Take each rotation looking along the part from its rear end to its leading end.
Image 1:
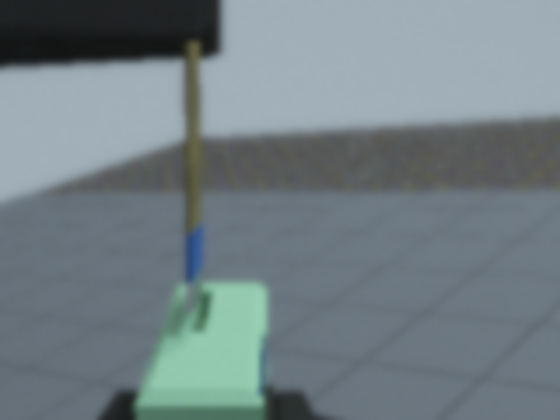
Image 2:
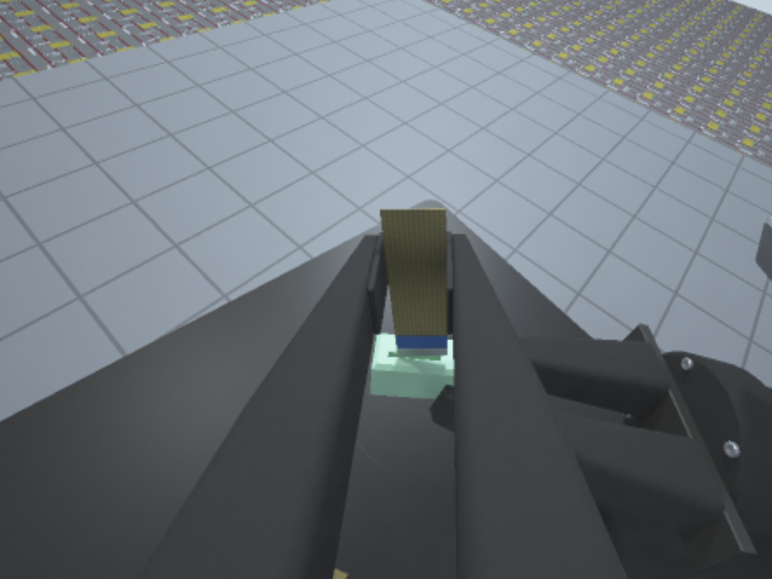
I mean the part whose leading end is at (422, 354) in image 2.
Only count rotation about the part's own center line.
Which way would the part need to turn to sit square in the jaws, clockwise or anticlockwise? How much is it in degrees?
0°
